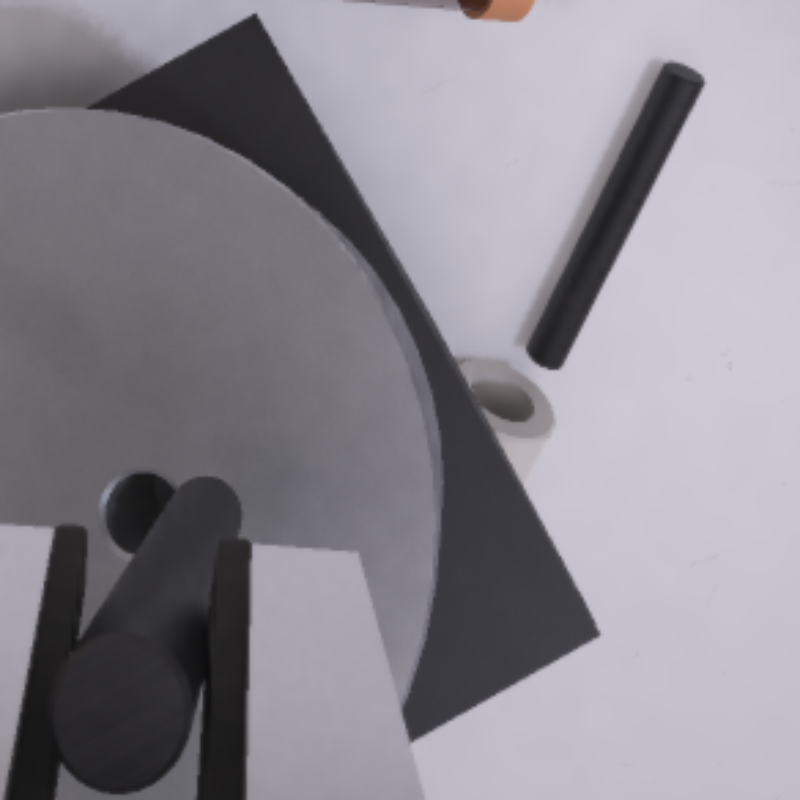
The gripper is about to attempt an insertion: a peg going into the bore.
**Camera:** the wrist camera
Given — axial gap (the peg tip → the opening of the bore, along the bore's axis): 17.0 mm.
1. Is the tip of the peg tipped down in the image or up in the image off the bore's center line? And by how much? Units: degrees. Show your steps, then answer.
Tip at (205, 515)
50 mm back along its center line: (159, 621)
If it were straight, that would be at (76, 614)
The difference has a component of 5.0 px down in the image
At about 14.53 px/mm, that's 5.0 / 14.53 = 0.3 mm
Its back end leans asin(0.3 / 50) = 0° that way
Answer: 0 degrees
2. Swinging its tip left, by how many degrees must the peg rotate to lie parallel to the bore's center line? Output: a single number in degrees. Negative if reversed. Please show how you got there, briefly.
Tip at (205, 515)
50 mm back along its center line: (159, 621)
If it were straight, that would be at (76, 614)
The difference has a component of 81.5 px right
At about 12.91 px/mm, that's 81.5 / 12.91 = 6.3 mm
Its back end leans asin(6.3 / 50) = 7° that way, so its tip points left
Answer: -7
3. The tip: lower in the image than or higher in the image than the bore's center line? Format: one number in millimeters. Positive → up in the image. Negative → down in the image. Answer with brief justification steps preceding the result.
Tip at (205, 515), bore at (141, 514)
Gap along the axis ≈ 17.0 mm
Pushed straight in, it lands at (231, 495)
Its miss has a component of 21.6 px up in the image
Scale that way ≈ 8.41 px/mm
Offset = 21.6 / 8.41 = 2.6 mm
Answer: 2.6
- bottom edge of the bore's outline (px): (140, 557)
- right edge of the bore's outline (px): (180, 515)
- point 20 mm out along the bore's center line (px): (98, 541)
